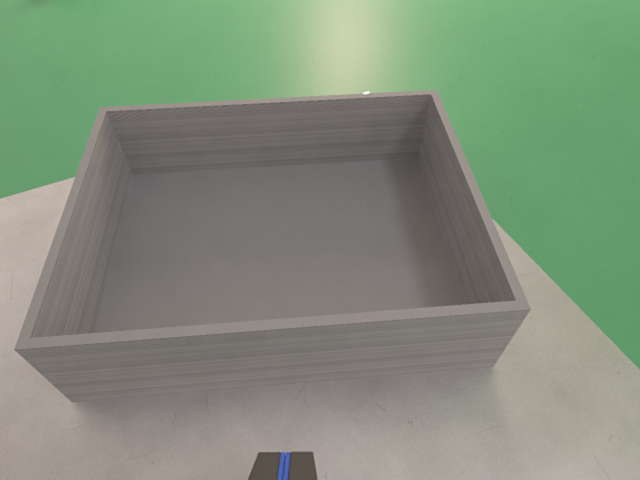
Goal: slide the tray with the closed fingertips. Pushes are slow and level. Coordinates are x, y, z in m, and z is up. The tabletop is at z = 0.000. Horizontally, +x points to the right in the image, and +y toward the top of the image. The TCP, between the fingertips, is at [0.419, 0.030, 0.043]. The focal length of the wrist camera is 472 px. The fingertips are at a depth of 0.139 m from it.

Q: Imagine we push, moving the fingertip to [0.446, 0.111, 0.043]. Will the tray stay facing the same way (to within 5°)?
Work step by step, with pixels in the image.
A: The push goes from [285, 467] to [362, 249].
In the image, it goes mostly up.
The center of mass is at [279, 235]. Projected to the push's height, it's at [275, 196].
The push's line passes right of the center of mass.
Pushing up, right of the center of mass, turns it counterclockwise.
Answer: No

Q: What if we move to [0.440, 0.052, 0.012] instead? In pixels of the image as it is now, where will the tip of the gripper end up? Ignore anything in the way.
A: [349, 424]

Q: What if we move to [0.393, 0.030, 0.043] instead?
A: [198, 467]
